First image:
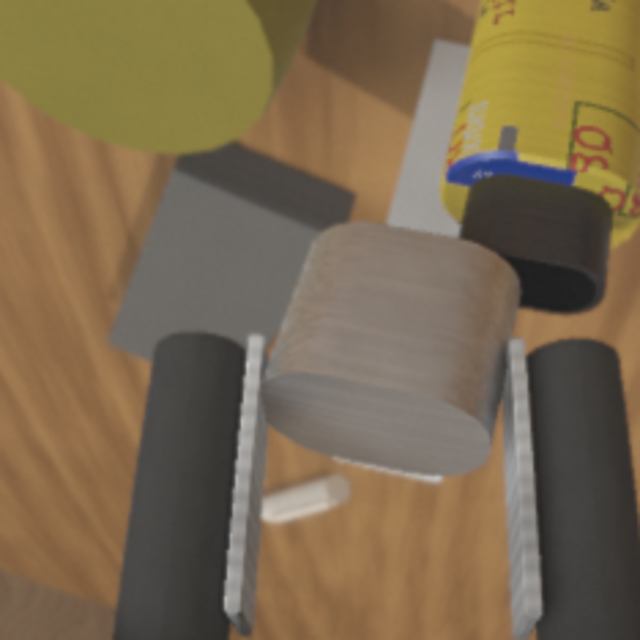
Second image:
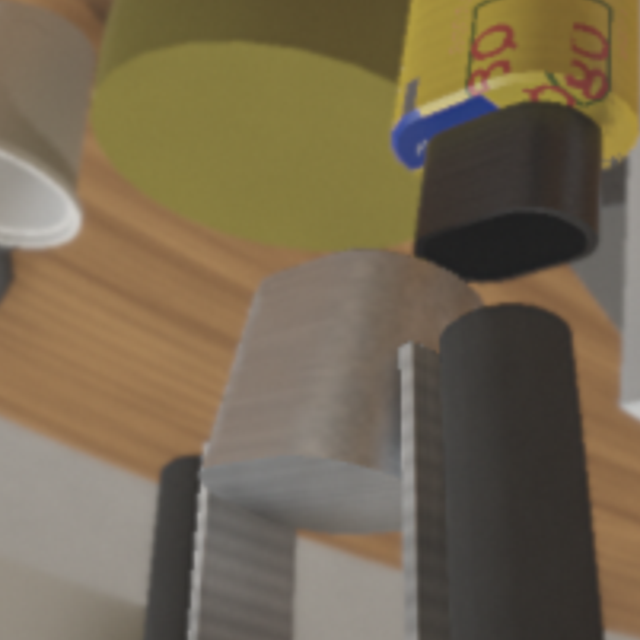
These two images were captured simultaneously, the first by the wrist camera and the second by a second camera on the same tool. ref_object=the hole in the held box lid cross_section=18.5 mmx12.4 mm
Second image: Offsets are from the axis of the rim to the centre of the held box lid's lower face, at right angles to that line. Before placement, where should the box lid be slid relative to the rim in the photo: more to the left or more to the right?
It should be slid more to the right.

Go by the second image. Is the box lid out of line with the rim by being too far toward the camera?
No

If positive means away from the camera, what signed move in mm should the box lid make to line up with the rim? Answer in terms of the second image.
-5.9 mm

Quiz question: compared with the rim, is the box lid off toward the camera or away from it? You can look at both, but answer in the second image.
Away from it

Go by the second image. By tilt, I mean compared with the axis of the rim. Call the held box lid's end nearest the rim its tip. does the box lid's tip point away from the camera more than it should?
yes

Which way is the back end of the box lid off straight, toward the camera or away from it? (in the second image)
Toward the camera, by 2.7°.

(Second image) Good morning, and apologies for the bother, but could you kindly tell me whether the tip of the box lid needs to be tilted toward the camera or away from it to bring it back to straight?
Toward

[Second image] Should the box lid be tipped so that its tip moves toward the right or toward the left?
Its tip should move toward the left.

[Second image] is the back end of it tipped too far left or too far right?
left

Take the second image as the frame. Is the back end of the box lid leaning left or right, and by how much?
Left, 4.4°

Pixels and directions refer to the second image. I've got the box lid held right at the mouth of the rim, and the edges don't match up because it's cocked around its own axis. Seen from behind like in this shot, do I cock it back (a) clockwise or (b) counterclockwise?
a

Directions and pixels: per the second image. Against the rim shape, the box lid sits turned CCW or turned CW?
CCW
